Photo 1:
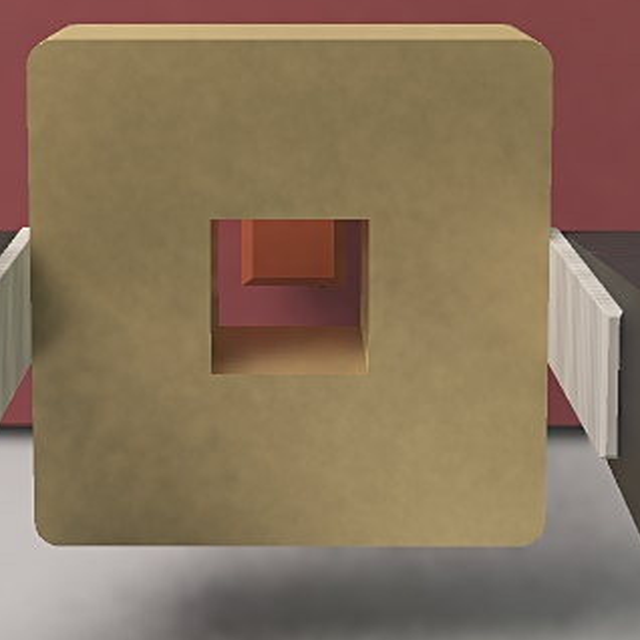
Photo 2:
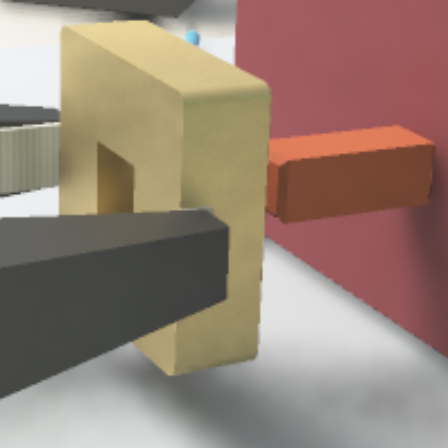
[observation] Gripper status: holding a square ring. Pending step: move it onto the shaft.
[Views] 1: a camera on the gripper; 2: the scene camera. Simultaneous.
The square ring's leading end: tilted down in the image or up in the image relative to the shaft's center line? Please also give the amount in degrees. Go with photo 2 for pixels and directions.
0°
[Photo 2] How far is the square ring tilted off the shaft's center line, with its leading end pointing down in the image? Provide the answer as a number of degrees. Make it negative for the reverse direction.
0
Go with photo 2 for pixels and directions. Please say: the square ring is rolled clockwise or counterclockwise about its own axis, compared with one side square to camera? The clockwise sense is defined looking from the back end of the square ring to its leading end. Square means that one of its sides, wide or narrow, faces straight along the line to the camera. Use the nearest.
Clockwise
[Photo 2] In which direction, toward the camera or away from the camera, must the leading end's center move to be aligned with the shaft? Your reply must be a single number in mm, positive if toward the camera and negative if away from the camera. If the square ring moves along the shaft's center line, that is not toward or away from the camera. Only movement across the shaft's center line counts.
-0.1
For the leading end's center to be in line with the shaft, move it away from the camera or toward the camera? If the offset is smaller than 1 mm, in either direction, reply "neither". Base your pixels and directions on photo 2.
neither
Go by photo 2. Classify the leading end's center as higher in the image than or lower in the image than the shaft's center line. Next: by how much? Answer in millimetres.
1.1 mm higher
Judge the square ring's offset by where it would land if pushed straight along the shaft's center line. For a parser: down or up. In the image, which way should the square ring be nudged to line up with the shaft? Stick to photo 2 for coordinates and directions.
down
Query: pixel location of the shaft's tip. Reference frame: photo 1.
x=293, y=237
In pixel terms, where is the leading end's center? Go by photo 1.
x=289, y=256
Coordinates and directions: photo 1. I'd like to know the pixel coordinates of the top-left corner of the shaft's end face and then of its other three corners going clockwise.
x=252, y=197, x=334, y=197, x=334, y=278, x=252, y=278
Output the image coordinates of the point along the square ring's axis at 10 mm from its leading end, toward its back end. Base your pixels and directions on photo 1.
x=289, y=284
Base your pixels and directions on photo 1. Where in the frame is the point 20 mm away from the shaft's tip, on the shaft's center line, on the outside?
x=293, y=290
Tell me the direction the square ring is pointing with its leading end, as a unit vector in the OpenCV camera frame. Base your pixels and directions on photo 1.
[0.00, -0.10, 1.00]
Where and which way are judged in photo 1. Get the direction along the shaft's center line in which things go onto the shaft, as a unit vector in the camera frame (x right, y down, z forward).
[0.00, -0.09, 1.00]
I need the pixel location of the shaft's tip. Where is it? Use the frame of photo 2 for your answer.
x=264, y=182
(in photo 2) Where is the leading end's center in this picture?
x=197, y=184
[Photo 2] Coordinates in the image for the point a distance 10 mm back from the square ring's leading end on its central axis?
x=139, y=191
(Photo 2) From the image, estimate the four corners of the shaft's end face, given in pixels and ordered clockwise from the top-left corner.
x=253, y=150, x=278, y=165, x=275, y=215, x=250, y=199
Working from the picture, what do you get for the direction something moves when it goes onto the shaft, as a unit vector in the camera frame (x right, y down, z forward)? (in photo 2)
[0.87, -0.13, 0.47]
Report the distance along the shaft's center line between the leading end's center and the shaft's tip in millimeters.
11.8 mm
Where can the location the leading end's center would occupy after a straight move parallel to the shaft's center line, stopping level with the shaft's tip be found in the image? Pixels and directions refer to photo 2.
x=263, y=176
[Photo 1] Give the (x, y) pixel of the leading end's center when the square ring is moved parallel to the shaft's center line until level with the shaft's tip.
x=290, y=227
